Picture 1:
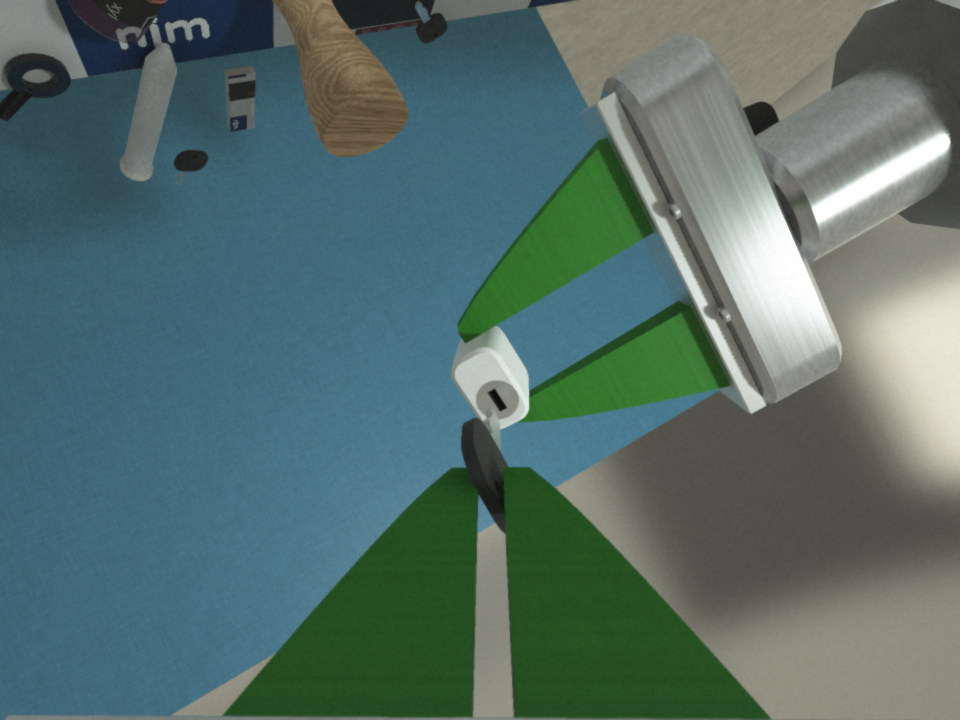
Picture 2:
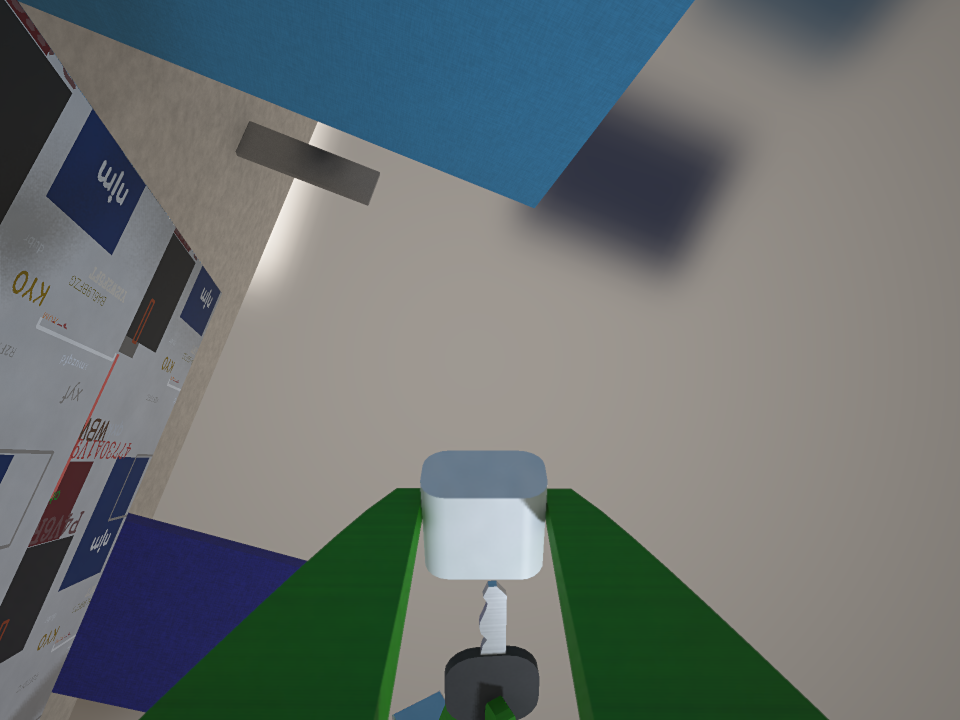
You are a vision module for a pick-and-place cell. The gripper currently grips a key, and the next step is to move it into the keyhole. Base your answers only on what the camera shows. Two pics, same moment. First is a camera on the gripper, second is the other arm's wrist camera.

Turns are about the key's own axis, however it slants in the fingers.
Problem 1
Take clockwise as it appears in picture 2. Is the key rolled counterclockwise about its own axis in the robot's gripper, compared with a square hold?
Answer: no
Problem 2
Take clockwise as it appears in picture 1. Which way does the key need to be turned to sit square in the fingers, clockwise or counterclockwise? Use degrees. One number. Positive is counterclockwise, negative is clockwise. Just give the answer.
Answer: -26
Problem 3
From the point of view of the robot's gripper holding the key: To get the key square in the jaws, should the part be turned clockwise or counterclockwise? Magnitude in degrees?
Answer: clockwise, 26°
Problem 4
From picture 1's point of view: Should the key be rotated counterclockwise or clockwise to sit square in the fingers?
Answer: clockwise
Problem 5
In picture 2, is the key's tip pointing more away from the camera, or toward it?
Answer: toward
